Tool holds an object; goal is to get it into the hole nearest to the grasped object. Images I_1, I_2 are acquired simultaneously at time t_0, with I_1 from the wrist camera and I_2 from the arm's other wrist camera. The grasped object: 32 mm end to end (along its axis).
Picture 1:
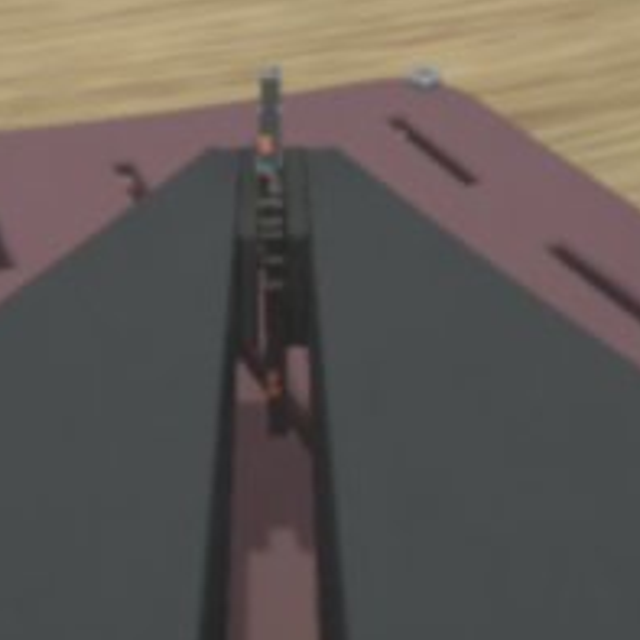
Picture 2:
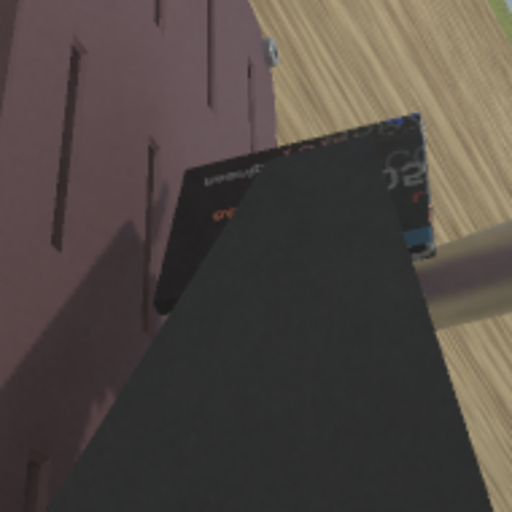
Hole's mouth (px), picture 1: (273, 381)
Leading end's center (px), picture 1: (278, 368)
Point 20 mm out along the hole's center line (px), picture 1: (278, 232)
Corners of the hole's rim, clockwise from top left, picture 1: (220, 326), (243, 321), (334, 443), (309, 450)
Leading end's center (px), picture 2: (172, 237)
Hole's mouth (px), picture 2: (151, 231)
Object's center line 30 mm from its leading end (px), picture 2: (410, 181)
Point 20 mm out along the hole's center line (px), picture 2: (308, 203)
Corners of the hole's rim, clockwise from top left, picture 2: (151, 140), (159, 150), (152, 333), (143, 325)
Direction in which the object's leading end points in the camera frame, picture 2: [-0.95, 0.26, 0.20]
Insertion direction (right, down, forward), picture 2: [-0.96, 0.21, 0.17]
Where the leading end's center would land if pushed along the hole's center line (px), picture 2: (151, 240)
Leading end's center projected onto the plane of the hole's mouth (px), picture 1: (278, 388)

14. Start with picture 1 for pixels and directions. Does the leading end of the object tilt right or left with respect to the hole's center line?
Right

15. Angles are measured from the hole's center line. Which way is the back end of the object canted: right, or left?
It's canted left.

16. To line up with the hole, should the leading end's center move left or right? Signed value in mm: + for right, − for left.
-0.5

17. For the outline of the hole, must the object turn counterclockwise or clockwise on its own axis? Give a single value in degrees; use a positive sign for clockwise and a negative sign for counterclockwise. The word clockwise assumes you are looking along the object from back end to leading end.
-23

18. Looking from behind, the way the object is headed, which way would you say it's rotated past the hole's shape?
Clockwise.

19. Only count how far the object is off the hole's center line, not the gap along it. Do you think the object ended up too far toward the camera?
Yes

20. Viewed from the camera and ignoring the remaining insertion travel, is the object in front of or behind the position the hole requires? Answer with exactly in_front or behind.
in_front
